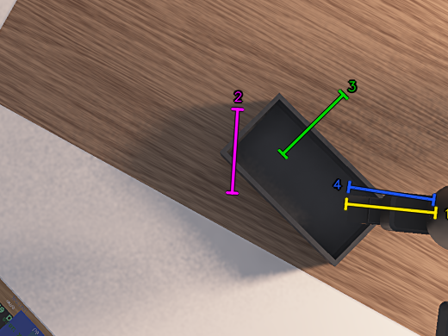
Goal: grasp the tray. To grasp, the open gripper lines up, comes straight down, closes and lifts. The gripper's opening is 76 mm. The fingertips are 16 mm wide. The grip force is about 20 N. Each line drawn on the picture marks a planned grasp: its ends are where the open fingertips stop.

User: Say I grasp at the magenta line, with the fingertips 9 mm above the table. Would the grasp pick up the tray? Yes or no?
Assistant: No
